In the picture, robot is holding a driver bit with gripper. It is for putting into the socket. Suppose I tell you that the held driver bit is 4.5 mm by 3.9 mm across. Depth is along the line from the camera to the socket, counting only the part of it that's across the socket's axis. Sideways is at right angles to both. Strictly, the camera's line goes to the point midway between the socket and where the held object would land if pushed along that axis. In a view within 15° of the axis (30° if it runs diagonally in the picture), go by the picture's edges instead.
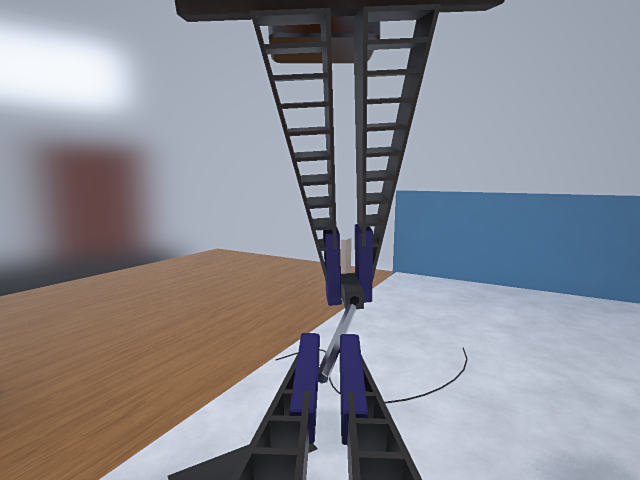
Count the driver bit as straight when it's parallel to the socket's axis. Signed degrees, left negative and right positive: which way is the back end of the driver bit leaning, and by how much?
-20°

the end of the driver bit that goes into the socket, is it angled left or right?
right

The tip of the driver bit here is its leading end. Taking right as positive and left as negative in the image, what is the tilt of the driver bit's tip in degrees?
20°

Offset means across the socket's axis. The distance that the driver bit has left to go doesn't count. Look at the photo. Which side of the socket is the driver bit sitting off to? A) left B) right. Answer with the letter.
A
